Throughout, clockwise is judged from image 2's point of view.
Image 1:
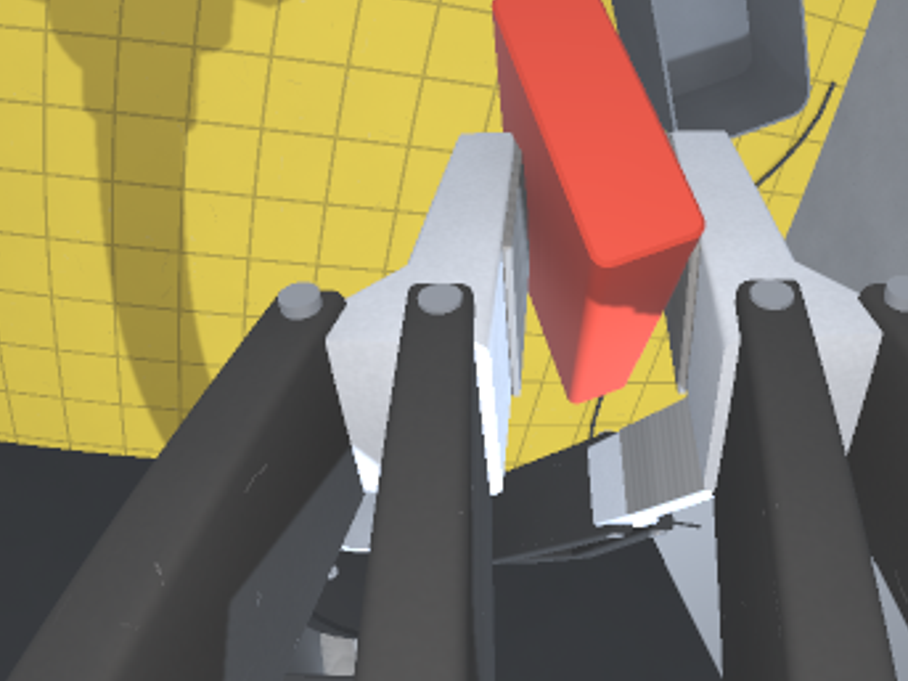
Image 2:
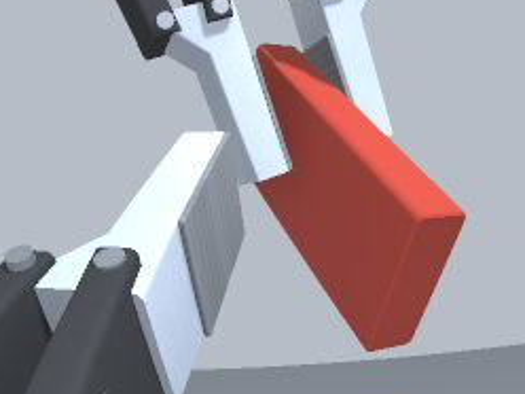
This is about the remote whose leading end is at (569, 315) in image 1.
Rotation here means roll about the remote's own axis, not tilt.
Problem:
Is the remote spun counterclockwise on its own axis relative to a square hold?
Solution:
No
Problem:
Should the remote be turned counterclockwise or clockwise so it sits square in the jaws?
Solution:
Counterclockwise
